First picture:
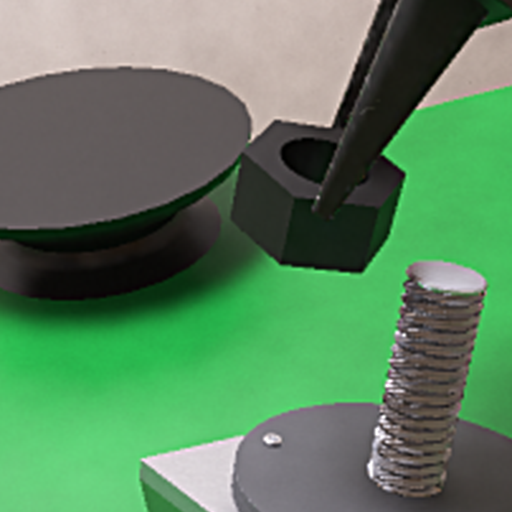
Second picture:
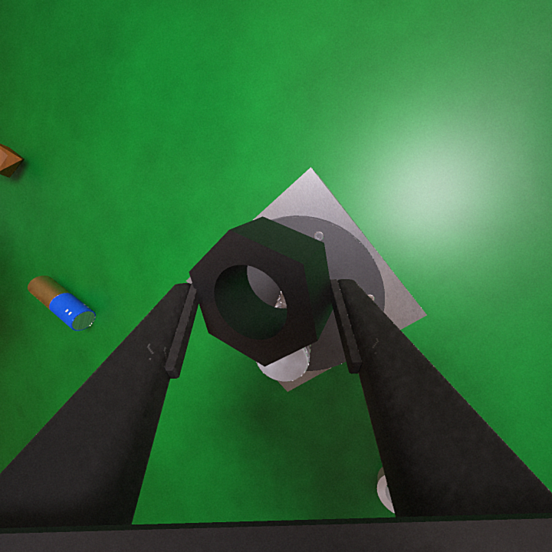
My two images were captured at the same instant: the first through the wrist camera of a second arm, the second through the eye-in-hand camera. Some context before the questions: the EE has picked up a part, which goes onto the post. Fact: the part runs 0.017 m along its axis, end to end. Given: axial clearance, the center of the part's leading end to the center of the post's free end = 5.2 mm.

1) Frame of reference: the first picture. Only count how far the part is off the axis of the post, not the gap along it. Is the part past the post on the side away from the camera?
No

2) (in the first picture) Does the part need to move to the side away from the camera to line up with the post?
Yes

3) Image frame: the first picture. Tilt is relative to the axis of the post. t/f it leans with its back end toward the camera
true

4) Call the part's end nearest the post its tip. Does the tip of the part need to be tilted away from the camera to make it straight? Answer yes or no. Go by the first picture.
no

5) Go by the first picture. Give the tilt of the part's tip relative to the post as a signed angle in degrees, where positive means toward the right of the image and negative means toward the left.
-5°

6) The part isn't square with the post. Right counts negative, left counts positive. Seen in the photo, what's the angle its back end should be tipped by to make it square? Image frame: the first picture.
5°

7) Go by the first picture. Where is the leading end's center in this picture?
(310, 230)

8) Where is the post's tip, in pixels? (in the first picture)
(448, 274)

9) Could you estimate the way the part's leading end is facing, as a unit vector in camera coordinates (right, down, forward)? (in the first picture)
[-0.26, 0.69, 0.68]

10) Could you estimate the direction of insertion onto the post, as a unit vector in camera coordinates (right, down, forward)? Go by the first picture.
[-0.19, 0.84, 0.51]

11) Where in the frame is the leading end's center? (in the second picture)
(276, 277)

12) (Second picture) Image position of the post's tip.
(281, 360)

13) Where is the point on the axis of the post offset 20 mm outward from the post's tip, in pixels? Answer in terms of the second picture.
(268, 404)

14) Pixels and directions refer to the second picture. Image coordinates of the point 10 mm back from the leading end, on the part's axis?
(261, 291)

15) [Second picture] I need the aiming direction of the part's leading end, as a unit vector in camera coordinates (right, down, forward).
[0.42, -0.35, 0.84]

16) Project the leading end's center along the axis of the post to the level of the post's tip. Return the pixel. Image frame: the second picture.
(279, 272)

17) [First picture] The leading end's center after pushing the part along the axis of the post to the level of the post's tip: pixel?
(307, 252)

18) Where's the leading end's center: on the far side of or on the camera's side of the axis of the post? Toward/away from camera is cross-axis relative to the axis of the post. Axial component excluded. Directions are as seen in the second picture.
Camera's side

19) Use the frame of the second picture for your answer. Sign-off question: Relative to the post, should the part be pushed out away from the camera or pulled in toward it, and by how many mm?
Out away from the camera, 31.4 mm
